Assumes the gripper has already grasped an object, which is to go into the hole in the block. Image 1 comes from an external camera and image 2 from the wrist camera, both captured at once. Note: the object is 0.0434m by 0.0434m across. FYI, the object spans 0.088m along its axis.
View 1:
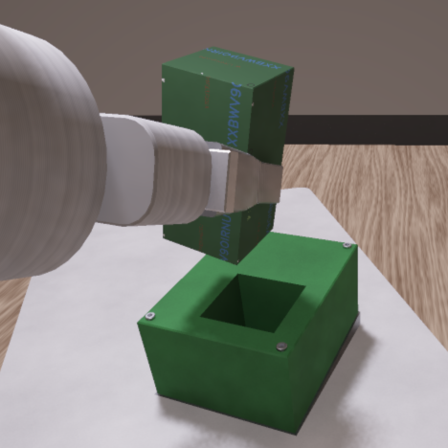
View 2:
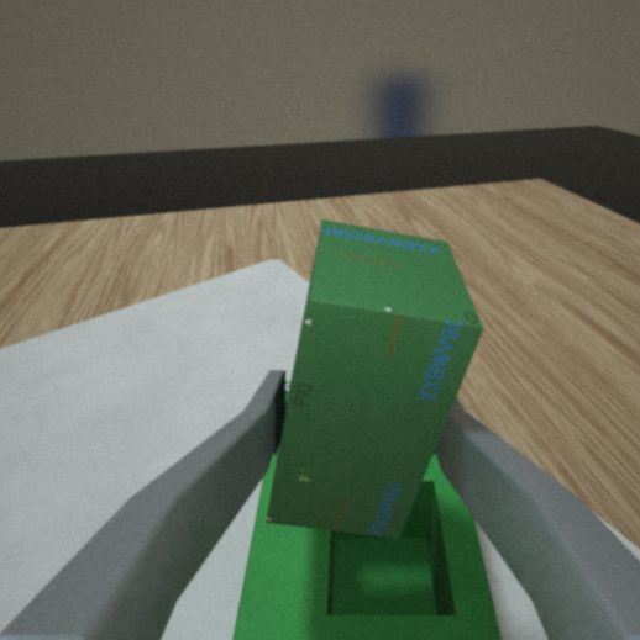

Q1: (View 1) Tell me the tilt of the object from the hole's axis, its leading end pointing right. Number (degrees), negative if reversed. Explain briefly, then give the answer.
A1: Leading end at [220, 233]
50 mm back along its center line: [225, 145]
If it were straight, that would be at [205, 143]
The difference has a component of 20.1 px right
At about 2.07 px/mm, that's 20.1 / 2.07 = 9.7 mm
Its back end leans asin(9.7 / 50) = 11° that way, so its leading end points left
=> -11

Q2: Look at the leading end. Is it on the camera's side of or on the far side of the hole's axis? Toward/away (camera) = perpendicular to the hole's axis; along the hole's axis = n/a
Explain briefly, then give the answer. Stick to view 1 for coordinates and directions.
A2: View 1: leading end at [220, 233], hole at [254, 300]
View 2: leading end at [335, 465], hole at [386, 539]
Let g be the gap along the axis, d the offset away from view 1's camera, and s the offset to the right in view 1
s ≈ -13.1 mm
In view 1 it looks 38.2 mm out along the axis: 0.81 g + 0.58 d + 0.02 s = 38.2
In view 2 it looks -20.4 mm across the axis (right is positive): -0.65 d + 0.76 s = -20.4
Solving: g = 36.0 mm, d = 16.1 mm
=> Far side

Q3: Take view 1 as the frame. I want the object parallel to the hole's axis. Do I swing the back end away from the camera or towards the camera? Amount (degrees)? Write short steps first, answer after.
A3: If it were straight, the object would be seen about 62° from end-on
It's seen about 58° from end-on
Its back end leans 62 - 58 = 4° towards the camera, so its leading end points away from the camera
=> Away, 4 deg

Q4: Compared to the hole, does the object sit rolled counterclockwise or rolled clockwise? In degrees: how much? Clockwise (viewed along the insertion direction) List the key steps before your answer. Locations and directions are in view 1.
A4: Across its leading end, its midline runs from [185, 221] to [256, 246]
Matched to the hole, that would run from [185, 221] to [256, 246]
So it's rolled about 0°
=> 0 deg

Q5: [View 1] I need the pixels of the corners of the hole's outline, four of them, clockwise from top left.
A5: [237, 273], [306, 285], [273, 333], [199, 316]

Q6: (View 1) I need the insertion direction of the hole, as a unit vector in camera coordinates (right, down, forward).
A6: [0.07, 0.82, 0.57]

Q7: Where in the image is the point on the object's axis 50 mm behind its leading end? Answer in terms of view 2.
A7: [363, 363]

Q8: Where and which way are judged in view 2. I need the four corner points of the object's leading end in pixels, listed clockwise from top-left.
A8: [285, 407], [388, 421], [398, 539], [265, 523]

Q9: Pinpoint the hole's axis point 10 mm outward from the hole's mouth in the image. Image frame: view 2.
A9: [387, 525]

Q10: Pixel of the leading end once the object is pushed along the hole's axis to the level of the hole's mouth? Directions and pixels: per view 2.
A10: [337, 520]

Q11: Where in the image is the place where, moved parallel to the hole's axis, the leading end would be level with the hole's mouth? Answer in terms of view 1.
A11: [228, 288]
